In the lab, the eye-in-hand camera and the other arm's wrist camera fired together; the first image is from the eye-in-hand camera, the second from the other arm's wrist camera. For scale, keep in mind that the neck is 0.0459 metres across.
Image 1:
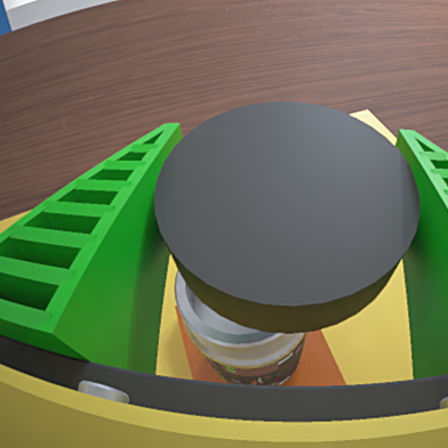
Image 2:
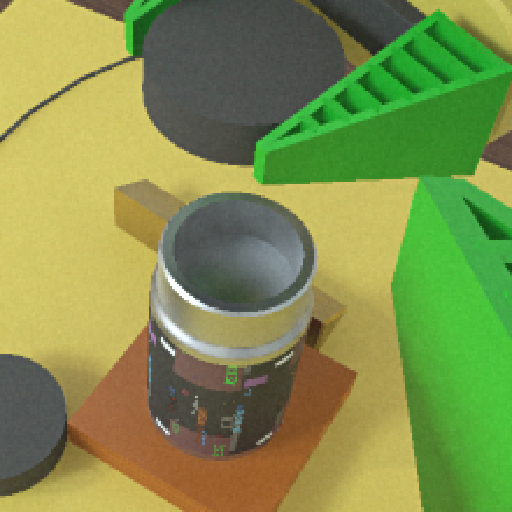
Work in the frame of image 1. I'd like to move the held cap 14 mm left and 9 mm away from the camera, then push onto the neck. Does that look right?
Yes. It's already straight, so go ahead.
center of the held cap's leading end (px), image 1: (286, 222)
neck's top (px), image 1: (240, 281)
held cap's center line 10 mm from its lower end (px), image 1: (287, 192)
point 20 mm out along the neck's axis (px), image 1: (233, 250)
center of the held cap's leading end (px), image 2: (239, 95)
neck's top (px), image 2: (238, 249)
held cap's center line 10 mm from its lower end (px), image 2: (243, 65)
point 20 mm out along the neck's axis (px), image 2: (245, 203)
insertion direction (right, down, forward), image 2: [-0.05, 0.58, 0.82]
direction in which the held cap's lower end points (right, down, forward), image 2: [-0.05, 0.58, 0.81]
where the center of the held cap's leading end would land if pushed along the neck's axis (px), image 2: (225, 207)
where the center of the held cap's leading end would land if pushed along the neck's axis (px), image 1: (283, 301)
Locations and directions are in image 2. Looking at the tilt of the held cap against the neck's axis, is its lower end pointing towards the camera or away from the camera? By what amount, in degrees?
0°
